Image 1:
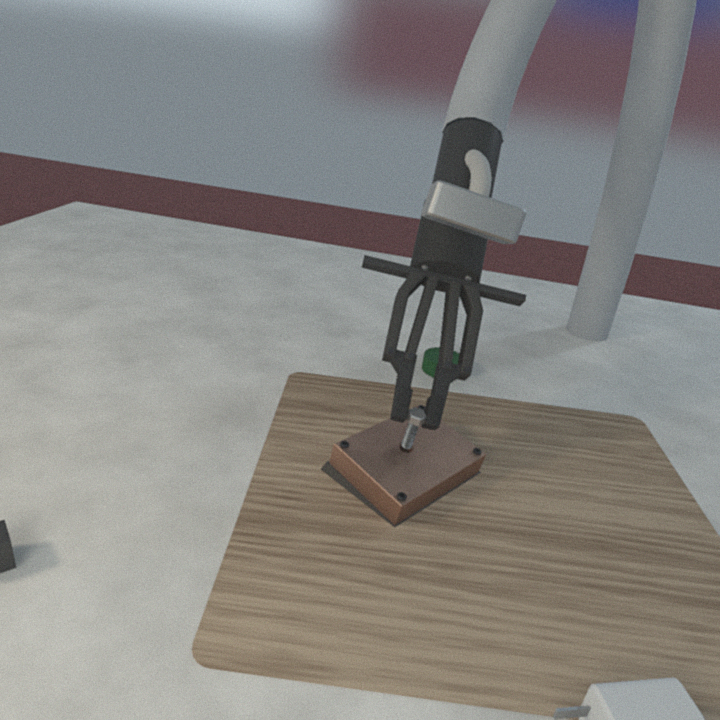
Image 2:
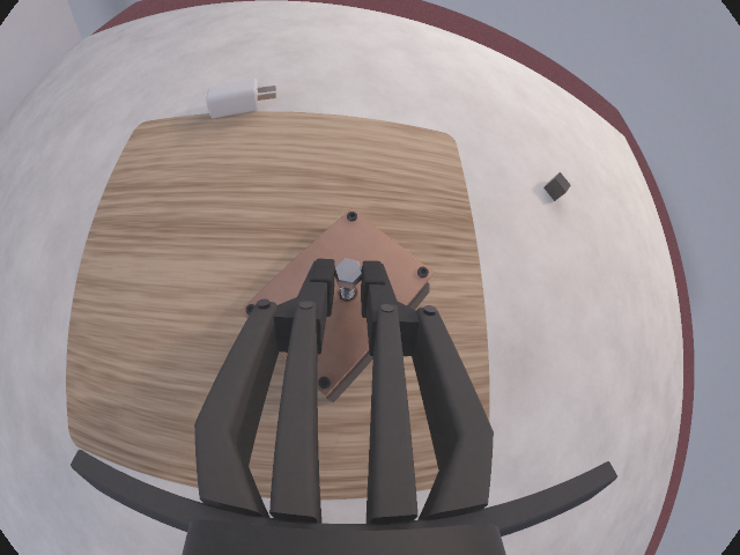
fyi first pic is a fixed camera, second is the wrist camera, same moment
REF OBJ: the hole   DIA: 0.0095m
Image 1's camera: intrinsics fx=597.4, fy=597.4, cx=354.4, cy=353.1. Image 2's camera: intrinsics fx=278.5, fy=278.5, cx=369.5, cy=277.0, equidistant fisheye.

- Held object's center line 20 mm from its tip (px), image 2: [347, 279]
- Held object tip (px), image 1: [406, 445]
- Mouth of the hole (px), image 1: [406, 447]
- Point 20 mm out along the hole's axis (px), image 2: [347, 279]
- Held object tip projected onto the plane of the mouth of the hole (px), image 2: [347, 293]
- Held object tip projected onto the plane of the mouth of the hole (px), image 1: [406, 446]
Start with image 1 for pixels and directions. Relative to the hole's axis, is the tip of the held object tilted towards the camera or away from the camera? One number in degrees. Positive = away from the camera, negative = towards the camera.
0
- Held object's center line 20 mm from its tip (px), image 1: [413, 425]
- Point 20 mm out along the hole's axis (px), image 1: [413, 426]
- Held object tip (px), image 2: [347, 292]
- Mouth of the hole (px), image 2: [347, 292]
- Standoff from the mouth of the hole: 1.1 mm
